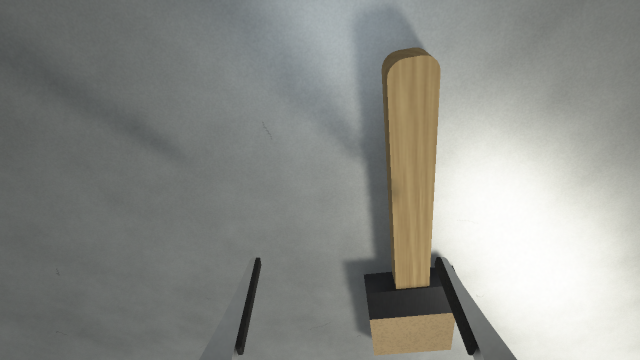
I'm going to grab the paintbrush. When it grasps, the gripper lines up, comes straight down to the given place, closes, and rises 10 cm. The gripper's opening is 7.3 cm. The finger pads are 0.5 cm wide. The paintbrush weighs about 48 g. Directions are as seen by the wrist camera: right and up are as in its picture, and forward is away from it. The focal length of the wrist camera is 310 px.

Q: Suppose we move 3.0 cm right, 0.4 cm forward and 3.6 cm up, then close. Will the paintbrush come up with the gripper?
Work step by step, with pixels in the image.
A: Open fingertips: (332, 176) and (501, 175)
Their height above the table: 0.8 cm
Way in: clear.
The fingers overlap it by 0.4 cm from their tips.
Width at the pads: 1.7 cm
Once gripped, the pads press on it about 5° from head-on.
Weight: about 48 g
Center of mass: (410, 275), 6.9 cm horizontally from the middle of where it's gripped
The pads can hold that.
Answer: Yes

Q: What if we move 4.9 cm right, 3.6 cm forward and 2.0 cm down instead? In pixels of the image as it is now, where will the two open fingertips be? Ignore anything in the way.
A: (365, 279) and (502, 279)

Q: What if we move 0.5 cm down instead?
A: (261, 273) and (434, 273)

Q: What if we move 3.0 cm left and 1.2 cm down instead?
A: (188, 288) and (362, 288)

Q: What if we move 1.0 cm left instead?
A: (236, 261) and (411, 260)

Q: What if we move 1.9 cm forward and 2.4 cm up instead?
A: (268, 200) and (420, 200)
